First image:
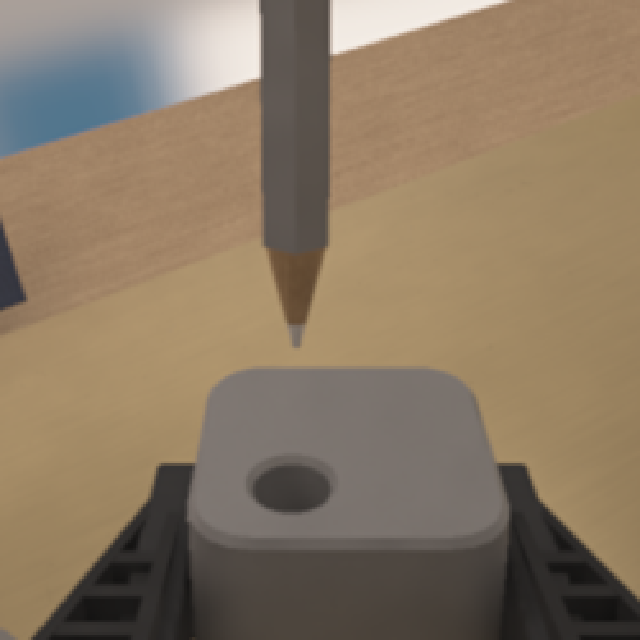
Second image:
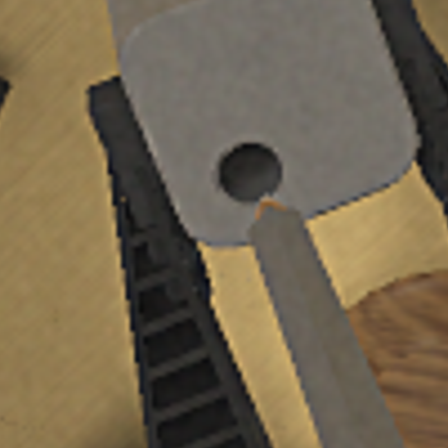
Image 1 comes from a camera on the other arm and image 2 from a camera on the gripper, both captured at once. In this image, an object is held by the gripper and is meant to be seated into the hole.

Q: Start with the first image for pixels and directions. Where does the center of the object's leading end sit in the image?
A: (296, 346)
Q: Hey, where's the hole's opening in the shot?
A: (291, 482)
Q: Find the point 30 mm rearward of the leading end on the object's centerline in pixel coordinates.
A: (295, 57)
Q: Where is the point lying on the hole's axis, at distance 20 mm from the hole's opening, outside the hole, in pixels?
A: (290, 309)
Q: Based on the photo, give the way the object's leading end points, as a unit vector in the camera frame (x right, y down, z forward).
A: [0.00, 0.95, 0.31]
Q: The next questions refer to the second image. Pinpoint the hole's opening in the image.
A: (251, 175)
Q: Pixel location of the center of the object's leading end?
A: (264, 198)
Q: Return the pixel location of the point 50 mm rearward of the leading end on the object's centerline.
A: (338, 386)
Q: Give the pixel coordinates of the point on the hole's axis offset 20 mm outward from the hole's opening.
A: (272, 231)
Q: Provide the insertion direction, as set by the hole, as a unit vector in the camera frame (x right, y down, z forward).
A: [-0.21, -0.25, 0.94]
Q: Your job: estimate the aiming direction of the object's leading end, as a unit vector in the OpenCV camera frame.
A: [-0.21, -0.26, 0.94]
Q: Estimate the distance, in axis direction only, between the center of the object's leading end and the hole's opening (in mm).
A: 15 mm
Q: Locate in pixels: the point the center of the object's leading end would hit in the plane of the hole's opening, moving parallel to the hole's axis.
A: (249, 159)
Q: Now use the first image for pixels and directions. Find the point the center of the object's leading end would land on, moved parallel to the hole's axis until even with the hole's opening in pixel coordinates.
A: (296, 470)
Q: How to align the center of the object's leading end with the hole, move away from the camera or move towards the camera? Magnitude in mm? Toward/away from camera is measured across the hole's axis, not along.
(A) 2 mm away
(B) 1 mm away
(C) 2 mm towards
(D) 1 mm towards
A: C
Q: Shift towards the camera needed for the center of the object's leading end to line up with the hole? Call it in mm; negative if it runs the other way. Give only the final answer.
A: +2
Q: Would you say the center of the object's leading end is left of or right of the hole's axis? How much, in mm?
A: right, 1 mm
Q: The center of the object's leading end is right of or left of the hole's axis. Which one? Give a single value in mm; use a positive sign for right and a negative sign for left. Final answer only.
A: +1
